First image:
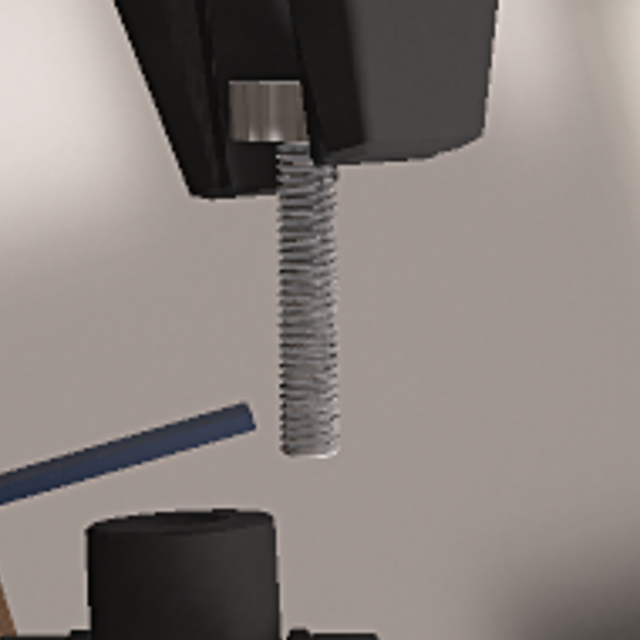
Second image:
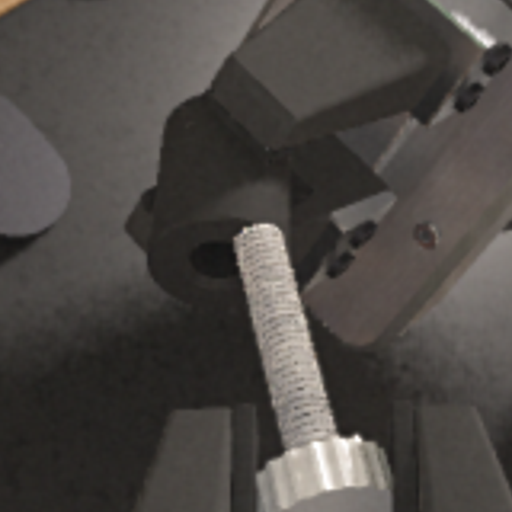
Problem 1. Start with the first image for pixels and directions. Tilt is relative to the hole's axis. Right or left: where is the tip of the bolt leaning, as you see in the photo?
left

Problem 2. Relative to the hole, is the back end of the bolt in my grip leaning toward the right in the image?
Yes

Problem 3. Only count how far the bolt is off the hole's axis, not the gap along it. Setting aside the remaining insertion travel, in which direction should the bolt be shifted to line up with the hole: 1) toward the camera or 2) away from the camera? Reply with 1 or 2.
1

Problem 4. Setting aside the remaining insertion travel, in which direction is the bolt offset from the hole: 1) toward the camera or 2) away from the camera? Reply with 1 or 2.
2

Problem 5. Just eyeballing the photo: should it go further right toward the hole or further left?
It should go further left.

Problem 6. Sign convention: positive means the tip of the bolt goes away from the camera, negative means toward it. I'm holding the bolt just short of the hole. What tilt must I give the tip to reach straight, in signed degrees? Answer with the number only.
-14

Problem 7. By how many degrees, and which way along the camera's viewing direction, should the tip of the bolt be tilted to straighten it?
14° toward the camera
